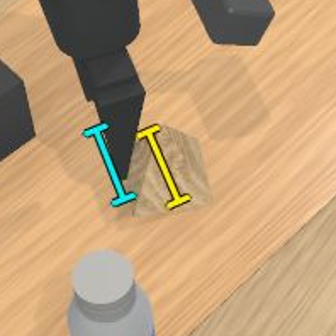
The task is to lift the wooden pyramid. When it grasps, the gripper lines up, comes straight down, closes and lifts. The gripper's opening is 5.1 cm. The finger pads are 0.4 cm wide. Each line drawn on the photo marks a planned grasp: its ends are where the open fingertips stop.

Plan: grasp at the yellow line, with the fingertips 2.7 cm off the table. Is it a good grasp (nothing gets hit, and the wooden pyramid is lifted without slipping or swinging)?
Yes.
